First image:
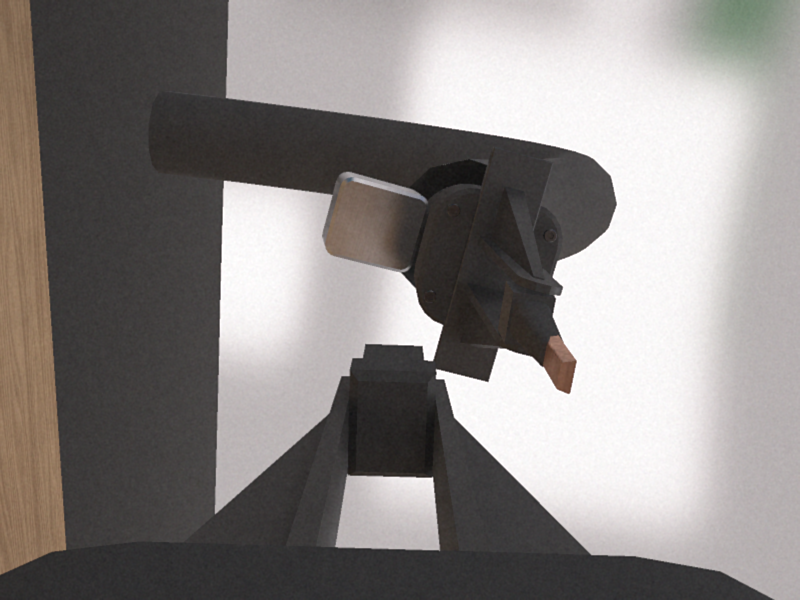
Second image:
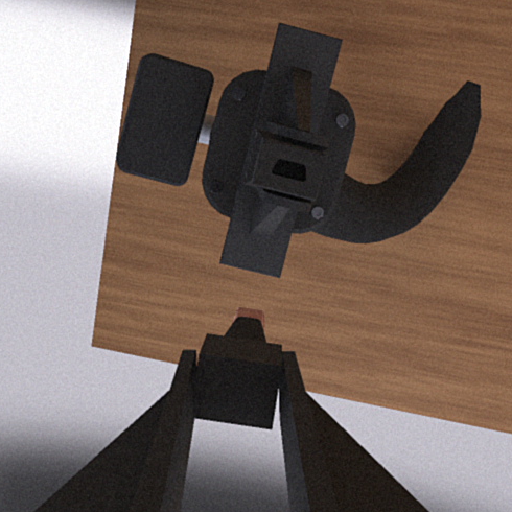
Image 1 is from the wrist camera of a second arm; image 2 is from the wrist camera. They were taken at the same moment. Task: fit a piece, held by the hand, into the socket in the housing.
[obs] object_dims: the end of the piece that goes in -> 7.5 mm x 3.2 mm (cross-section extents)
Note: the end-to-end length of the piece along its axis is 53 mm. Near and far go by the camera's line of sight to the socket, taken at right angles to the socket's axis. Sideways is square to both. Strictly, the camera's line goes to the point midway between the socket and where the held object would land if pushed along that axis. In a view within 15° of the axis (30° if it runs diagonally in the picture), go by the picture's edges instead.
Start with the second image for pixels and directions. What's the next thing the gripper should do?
Swing the piece's rear end 2.9° to the right, pivoting on its leading end. Turn it 5.8° clockwise, as seen from its rear end. Move the piece 9.5 mm to the right and 33.2 mm toward the top of the picture. Then slide it straight in.
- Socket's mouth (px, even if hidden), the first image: (392, 382)
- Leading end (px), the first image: (566, 376)
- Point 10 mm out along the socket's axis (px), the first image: (393, 367)
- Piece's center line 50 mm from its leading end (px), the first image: (523, 311)
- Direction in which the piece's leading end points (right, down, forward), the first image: [0.00, 0.25, -0.97]
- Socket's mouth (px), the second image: (290, 169)
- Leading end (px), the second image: (249, 315)
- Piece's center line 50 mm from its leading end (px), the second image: (236, 385)
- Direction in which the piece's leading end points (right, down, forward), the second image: [0.02, -0.17, 0.99]
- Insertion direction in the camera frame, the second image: [-0.04, -0.18, 0.98]
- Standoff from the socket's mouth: 4.1 mm
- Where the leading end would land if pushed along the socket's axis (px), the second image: (249, 310)
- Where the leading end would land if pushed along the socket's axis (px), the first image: (571, 383)

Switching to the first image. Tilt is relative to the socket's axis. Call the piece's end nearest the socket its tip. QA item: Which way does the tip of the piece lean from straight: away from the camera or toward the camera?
The tip leans 3.0° away from the camera.

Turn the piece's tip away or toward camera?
toward
